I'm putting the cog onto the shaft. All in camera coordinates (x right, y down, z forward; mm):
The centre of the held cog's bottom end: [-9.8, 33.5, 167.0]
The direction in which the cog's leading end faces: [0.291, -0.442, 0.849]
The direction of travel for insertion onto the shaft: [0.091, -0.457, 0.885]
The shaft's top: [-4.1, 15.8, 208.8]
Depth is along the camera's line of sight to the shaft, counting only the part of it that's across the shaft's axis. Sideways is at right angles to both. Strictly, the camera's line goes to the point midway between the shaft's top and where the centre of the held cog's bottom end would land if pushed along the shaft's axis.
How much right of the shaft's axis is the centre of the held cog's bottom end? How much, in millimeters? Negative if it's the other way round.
-2.2
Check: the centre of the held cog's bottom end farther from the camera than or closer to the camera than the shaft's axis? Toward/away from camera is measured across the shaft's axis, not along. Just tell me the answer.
Closer
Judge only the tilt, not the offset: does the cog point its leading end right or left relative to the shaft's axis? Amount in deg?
11° right
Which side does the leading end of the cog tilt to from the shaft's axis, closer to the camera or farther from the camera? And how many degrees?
2° closer
